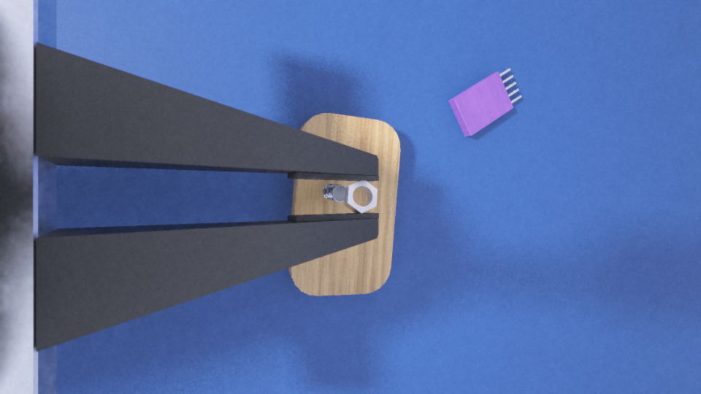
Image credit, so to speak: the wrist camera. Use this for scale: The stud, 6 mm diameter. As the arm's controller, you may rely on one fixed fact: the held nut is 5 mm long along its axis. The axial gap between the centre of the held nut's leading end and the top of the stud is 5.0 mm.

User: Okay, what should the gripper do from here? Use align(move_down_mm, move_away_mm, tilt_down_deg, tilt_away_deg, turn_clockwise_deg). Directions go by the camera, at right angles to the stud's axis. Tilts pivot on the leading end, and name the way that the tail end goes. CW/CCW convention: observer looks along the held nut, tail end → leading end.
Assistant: align(-0.4, -5.0, 12, 5, 0)

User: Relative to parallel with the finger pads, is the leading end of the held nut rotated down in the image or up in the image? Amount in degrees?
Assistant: down, 9°
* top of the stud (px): (340, 193)
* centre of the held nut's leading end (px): (358, 198)
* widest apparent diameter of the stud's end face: 17 px
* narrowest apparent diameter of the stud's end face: 16 px
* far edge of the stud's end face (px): (348, 195)
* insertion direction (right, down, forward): [-0.31, -0.07, 0.95]
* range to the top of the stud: 11.2 cm
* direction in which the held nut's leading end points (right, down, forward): [-0.26, 0.16, 0.95]
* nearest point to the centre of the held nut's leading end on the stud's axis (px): (344, 194)
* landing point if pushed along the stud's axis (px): (353, 197)
